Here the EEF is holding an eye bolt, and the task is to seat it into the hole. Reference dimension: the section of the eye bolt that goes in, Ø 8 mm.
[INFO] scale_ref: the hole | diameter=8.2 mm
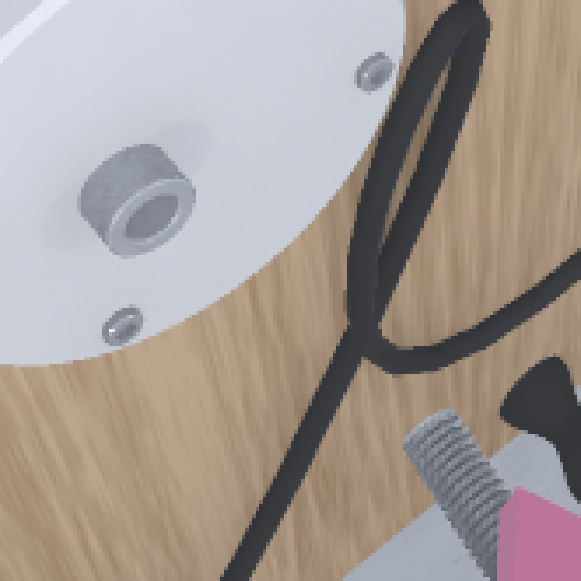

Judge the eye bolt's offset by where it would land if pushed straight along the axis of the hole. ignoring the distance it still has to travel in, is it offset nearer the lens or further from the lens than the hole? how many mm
nearer the lens, 7 mm
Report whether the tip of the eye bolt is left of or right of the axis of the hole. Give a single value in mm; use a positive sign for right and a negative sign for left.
9
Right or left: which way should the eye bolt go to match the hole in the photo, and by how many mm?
Left, 9 mm
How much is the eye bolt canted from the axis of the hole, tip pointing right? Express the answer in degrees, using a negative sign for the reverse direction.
7.3
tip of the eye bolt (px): (428, 428)
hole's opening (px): (153, 219)
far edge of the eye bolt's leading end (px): (433, 435)
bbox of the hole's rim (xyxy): [127, 196, 179, 242]
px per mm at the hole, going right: 7.5
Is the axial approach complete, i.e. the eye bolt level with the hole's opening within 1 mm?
no
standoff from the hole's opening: 53 mm
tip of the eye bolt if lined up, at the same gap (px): (385, 496)
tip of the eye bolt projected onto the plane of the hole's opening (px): (187, 155)
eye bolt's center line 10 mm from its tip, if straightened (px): (482, 489)
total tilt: 8.7 deg
